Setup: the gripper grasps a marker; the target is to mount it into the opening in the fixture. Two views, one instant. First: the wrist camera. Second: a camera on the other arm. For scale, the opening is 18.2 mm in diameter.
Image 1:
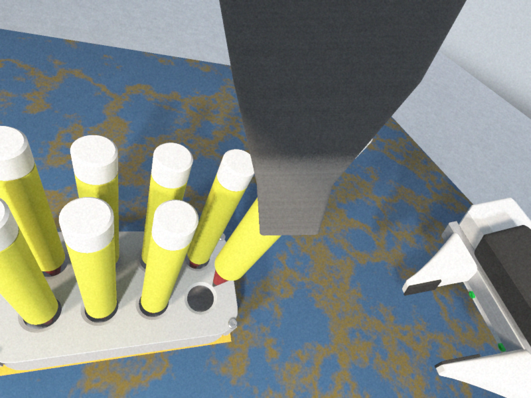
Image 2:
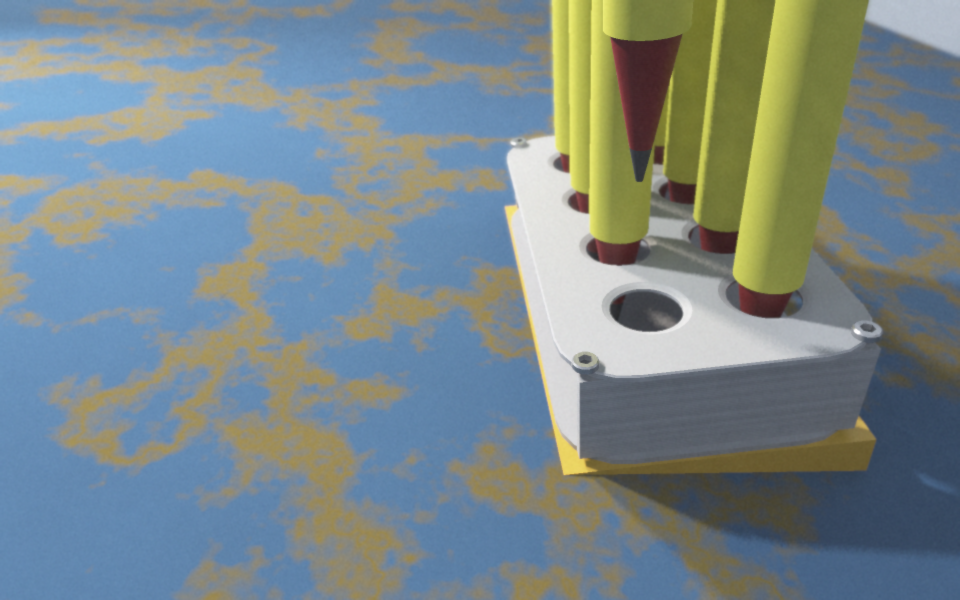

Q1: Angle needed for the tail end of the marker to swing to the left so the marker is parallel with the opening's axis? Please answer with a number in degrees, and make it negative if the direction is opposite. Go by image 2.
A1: -1
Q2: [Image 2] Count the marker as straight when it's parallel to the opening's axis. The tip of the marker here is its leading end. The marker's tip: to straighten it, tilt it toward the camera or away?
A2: Toward, by 2°.
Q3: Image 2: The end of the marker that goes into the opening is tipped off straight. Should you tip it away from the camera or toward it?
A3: toward
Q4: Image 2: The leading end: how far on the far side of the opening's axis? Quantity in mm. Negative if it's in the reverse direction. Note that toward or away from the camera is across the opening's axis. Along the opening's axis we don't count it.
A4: -1
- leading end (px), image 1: (213, 285)
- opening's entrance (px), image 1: (201, 297)
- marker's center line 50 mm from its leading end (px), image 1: (241, 251)
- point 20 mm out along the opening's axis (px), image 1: (207, 287)
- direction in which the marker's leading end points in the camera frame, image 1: [-0.38, 0.53, 0.76]
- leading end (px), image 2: (639, 180)
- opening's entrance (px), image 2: (646, 306)
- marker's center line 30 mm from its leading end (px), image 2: (645, 41)
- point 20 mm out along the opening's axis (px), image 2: (651, 237)
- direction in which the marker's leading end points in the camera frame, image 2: [0.10, 0.79, 0.61]
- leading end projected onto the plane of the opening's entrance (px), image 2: (631, 309)
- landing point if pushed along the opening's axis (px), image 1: (201, 303)
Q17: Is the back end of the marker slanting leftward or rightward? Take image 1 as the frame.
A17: It slants rightward.
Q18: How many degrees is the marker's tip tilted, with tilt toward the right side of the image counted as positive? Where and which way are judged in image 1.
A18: -2°
